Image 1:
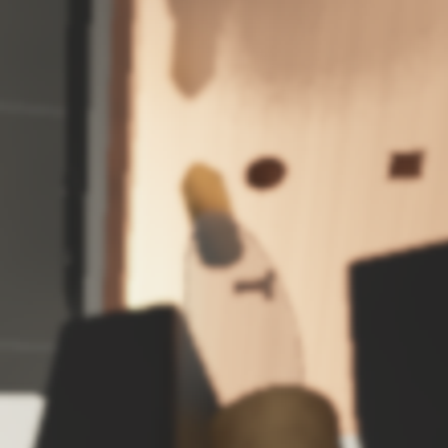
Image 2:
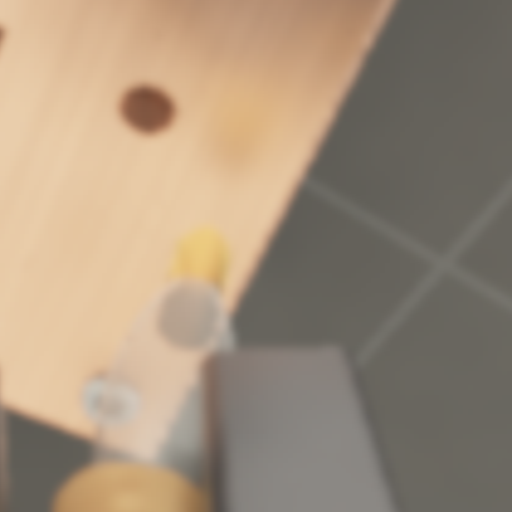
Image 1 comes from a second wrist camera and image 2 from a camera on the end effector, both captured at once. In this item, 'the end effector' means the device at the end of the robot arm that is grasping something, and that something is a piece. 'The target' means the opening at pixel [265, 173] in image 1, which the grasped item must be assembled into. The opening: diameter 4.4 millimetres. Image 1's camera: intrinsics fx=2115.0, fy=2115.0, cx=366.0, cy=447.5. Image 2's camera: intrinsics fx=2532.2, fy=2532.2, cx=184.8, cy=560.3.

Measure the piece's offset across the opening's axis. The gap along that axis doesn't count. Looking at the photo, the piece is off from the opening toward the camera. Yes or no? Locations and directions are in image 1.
Yes
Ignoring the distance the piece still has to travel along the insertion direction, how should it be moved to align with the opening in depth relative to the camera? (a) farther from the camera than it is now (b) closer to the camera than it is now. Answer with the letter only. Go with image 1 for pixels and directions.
a
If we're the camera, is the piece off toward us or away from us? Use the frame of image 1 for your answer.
toward us
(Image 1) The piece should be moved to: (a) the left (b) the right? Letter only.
b
